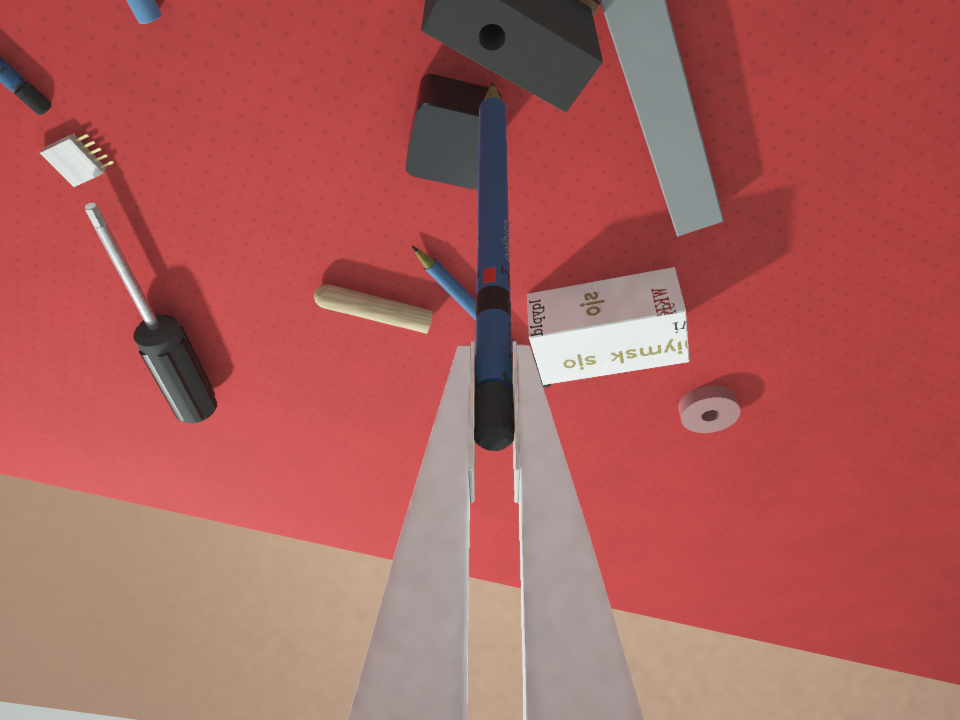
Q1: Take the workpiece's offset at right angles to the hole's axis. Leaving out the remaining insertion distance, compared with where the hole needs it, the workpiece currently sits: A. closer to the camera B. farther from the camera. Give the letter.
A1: A
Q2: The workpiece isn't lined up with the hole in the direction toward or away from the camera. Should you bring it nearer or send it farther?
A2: Farther
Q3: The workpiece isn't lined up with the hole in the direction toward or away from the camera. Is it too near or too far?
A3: Too near
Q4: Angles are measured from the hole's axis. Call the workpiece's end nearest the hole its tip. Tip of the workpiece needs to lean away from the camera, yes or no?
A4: Yes
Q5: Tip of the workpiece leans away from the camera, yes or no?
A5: No
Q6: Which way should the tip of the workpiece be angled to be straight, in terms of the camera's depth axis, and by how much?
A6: Away from the camera, 3°
